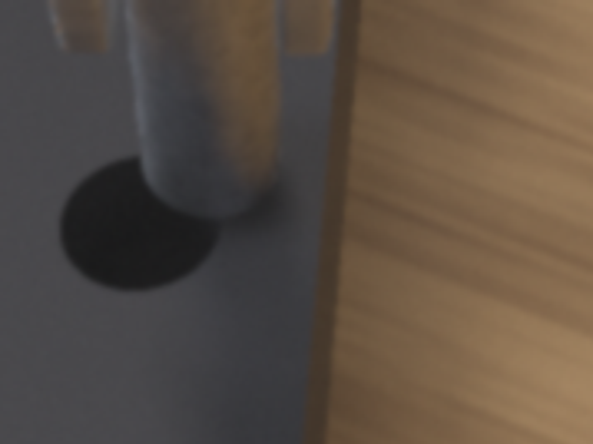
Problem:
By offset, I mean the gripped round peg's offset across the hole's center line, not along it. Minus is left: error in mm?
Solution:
5.0 mm

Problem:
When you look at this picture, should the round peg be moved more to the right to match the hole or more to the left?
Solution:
left

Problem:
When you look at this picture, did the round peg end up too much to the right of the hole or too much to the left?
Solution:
right

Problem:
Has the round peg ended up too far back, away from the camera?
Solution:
Yes

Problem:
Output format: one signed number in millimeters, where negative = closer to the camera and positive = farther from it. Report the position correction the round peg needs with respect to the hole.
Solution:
-2.1

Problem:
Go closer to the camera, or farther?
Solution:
Closer.

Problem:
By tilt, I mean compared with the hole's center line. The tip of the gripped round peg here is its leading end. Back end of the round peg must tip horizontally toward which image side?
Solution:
Left

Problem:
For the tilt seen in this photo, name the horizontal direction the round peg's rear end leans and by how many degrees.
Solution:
Right, 5.2°

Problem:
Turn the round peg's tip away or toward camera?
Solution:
toward

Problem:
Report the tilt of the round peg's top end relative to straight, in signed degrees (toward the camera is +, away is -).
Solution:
+3.1°
